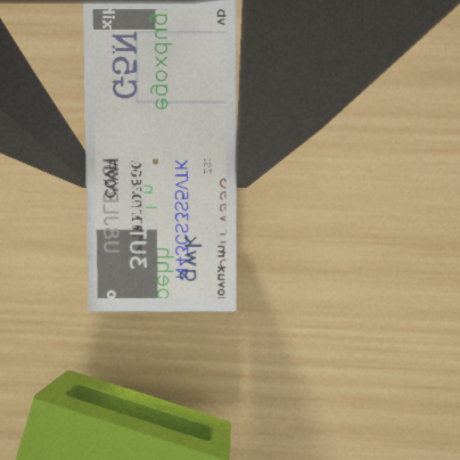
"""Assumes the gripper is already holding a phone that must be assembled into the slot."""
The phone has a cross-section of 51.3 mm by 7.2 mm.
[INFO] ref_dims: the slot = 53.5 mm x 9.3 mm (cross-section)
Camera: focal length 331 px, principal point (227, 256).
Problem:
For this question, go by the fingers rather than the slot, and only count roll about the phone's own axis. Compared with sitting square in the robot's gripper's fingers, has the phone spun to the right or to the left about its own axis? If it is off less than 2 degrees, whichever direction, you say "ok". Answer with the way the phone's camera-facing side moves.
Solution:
ok
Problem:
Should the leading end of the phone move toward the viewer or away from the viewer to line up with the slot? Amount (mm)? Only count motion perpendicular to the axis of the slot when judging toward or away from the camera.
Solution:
0.4 mm toward
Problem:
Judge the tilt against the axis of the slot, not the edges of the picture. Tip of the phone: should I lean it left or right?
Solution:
Left.
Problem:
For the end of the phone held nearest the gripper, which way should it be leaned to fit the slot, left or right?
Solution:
right
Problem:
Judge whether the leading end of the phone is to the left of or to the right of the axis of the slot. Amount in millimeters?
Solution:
2.8 mm left
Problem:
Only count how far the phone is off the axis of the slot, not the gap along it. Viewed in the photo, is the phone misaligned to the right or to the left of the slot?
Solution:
Left
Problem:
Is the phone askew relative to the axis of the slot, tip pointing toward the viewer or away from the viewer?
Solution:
Toward
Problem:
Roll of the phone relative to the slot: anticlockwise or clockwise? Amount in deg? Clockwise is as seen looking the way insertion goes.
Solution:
1 degree anticlockwise
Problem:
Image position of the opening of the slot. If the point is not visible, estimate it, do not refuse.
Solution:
(140, 410)
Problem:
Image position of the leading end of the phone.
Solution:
(163, 310)
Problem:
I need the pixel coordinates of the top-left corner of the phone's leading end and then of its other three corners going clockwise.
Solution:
(89, 312), (96, 308), (234, 308), (234, 312)
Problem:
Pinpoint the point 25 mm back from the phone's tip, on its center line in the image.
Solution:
(163, 239)
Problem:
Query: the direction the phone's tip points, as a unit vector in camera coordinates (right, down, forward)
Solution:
[0.00, 1.00, 0.04]
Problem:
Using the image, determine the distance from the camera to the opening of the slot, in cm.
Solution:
13.5 cm
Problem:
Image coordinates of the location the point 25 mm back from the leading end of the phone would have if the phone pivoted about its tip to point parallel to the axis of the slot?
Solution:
(184, 243)
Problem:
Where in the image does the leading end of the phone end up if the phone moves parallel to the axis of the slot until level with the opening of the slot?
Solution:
(133, 408)
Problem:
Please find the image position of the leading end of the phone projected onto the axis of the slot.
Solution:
(171, 312)
